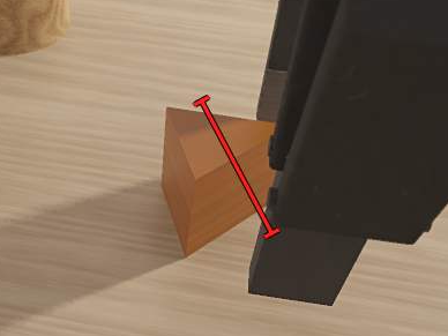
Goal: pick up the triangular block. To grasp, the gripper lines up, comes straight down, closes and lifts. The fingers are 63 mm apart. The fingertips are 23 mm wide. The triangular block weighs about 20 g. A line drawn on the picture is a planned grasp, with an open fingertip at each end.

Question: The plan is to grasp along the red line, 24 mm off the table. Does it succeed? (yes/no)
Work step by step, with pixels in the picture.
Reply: Open fingertips: (201, 100) and (271, 233)
Way in: clear.
The fingers overlap it by 14 mm from their tips.
Width at the pads: 25 mm
Once gripped, the pads press on it about 25° from head-on.
Weight: about 20 g
Center of mass: (211, 177), 7 mm horizontally from the middle of where it's gripped
The pads can hold that.
Answer: yes
